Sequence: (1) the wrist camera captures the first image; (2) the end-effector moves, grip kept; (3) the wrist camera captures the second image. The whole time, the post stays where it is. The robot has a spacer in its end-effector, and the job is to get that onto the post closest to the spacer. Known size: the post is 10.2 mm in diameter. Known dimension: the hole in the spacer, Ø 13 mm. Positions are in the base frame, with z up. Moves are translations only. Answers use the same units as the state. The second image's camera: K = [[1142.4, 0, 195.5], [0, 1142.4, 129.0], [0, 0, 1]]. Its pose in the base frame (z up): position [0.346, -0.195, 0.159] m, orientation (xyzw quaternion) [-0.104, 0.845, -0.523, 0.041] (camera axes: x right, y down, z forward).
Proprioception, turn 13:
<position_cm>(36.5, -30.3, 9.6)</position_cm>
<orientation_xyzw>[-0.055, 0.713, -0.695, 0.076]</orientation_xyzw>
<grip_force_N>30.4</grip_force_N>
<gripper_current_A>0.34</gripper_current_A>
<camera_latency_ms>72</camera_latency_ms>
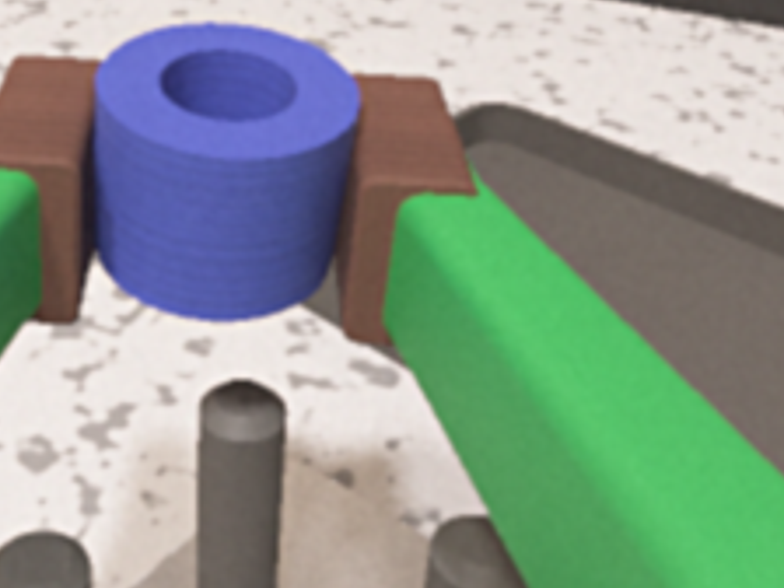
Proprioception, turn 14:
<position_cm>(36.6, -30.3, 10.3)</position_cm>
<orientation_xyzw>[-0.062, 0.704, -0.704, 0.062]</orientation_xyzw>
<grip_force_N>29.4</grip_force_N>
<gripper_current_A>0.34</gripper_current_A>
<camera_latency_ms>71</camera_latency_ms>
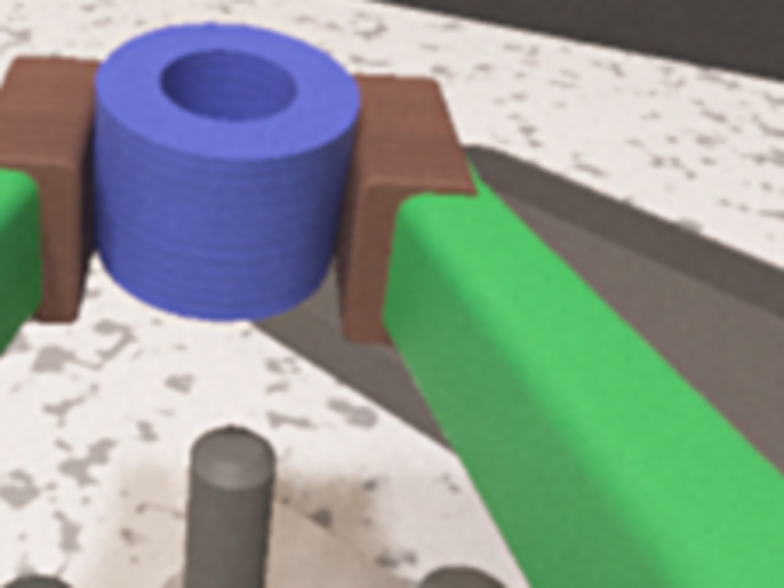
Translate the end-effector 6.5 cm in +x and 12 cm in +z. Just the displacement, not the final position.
(6.5, 0.0, 12.0)
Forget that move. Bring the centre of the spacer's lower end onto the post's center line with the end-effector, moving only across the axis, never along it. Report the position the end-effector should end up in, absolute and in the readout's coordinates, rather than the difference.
(36.2, -30.4, 10.3)
